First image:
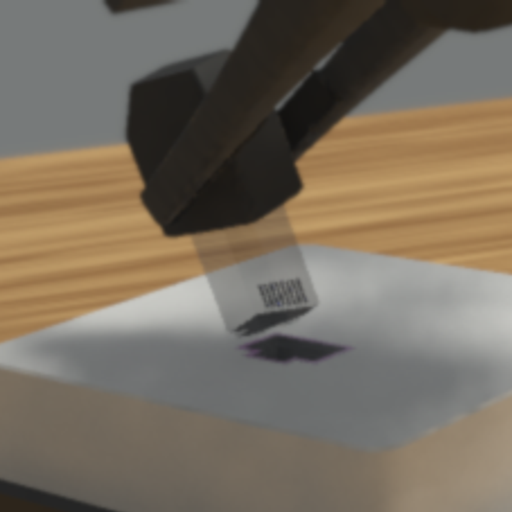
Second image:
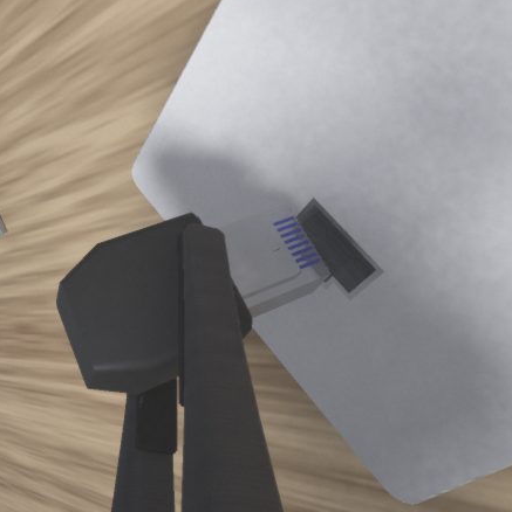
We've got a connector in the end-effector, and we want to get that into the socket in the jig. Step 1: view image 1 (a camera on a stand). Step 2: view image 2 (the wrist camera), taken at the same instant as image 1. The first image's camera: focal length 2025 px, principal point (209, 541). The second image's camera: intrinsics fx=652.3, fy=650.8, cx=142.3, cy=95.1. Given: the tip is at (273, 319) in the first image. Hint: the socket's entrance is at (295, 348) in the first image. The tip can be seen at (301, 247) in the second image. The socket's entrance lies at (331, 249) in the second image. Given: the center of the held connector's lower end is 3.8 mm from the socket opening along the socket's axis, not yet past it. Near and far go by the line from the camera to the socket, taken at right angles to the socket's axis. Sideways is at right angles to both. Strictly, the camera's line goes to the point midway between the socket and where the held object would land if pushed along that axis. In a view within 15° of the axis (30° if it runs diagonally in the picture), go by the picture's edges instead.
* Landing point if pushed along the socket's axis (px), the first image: (274, 346)
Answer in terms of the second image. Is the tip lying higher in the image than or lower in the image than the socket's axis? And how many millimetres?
Higher, 2.8 mm
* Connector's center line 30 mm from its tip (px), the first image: (194, 107)
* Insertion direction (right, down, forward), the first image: [0.05, 0.93, 0.37]
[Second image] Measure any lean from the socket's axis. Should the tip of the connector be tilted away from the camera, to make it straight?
Yes
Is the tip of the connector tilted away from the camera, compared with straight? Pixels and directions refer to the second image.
No
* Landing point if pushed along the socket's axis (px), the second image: (315, 236)
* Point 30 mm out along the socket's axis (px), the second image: (196, 357)
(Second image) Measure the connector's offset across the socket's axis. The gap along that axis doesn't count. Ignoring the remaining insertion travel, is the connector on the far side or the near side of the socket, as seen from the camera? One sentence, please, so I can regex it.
It is on the far side.
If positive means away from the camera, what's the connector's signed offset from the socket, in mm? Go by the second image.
+1.0 mm
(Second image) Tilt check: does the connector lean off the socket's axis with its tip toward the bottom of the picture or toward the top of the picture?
Down
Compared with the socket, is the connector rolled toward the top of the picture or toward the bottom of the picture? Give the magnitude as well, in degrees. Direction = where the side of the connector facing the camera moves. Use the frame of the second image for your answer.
Up, 0.4°
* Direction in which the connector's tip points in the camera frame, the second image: [0.90, -0.22, 0.38]
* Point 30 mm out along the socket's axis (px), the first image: (288, 123)
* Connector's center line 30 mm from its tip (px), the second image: (114, 319)
